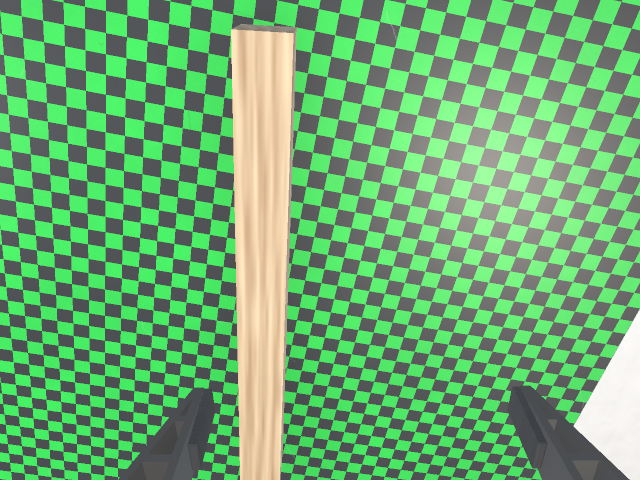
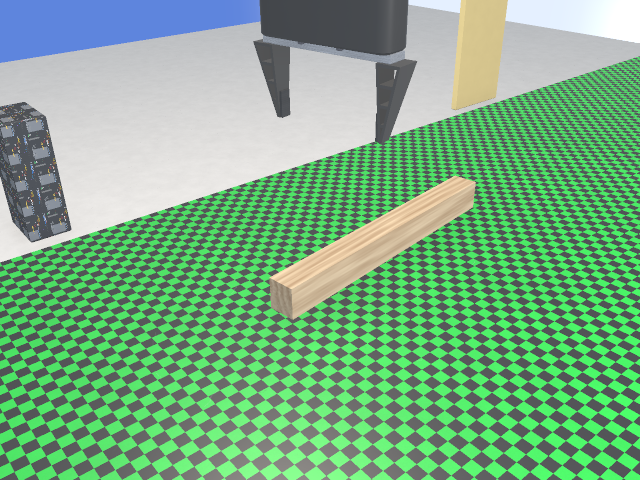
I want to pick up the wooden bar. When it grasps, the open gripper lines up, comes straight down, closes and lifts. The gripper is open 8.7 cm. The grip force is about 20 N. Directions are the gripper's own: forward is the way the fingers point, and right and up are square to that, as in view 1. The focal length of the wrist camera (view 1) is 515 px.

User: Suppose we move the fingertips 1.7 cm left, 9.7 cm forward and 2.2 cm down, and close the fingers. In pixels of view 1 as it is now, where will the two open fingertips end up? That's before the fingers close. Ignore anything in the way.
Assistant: (222, 288) and (402, 287)

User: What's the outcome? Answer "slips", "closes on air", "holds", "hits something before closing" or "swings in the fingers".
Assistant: holds

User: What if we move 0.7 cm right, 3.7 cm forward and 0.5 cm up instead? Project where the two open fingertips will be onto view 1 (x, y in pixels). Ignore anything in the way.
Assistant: (250, 313) and (496, 311)

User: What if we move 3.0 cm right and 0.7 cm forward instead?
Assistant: (314, 382) and (599, 381)

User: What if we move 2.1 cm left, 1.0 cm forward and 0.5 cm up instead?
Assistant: (150, 364) and (431, 362)

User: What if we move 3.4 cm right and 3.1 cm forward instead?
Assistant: (328, 334) and (578, 332)

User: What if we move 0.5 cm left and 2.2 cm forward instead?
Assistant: (211, 352) and (473, 350)

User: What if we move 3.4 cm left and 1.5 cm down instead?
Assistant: (109, 436) and (391, 435)
